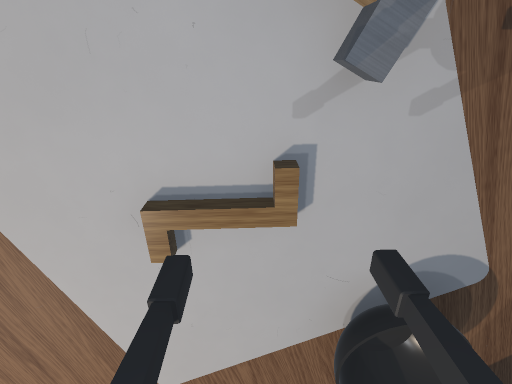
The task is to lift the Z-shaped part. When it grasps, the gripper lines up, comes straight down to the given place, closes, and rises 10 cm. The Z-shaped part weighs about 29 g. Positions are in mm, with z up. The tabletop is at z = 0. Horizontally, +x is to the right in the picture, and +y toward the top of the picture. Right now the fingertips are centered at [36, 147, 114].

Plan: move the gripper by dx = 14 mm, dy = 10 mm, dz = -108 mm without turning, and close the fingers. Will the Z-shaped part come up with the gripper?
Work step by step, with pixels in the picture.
Open fingertips: [239, 151] and [332, 149]
Their height above the table: 6 mm
Way in: clear.
Between the pads: nothing. They close 5 mm to the side of it.
Answer: No
